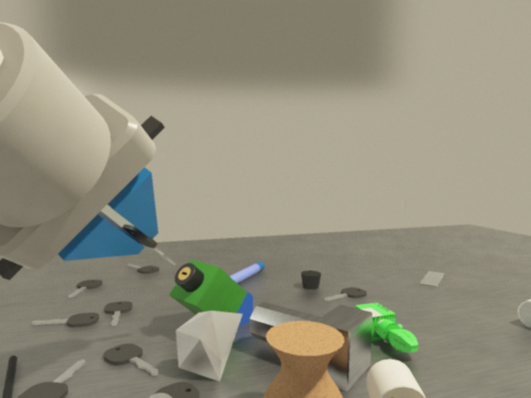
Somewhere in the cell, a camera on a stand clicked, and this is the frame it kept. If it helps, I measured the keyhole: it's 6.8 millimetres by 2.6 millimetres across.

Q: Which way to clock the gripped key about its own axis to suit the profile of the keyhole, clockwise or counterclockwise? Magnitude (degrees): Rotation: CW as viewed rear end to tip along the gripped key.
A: Hard to tell from this view: probably between 14° clockwise and 37° counterclockwise. I'd look again from closer, or from another side.
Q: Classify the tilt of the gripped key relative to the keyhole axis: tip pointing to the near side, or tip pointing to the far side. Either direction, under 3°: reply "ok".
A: ok
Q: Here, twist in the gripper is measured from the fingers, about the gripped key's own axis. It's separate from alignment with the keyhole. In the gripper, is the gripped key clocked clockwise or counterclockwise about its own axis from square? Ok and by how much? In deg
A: Hard to tell from this view: probably between 11° clockwise and 40° counterclockwise. I'd look again from closer, or from another side.
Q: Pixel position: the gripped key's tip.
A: (175, 266)
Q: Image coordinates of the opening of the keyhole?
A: (184, 273)
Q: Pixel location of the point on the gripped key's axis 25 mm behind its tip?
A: (156, 250)
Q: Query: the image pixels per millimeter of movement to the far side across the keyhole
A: 0.7
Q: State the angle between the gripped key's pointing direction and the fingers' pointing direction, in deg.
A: 24
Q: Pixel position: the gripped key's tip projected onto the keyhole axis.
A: (175, 266)
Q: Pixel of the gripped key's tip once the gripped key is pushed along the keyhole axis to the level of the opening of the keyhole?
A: (184, 273)
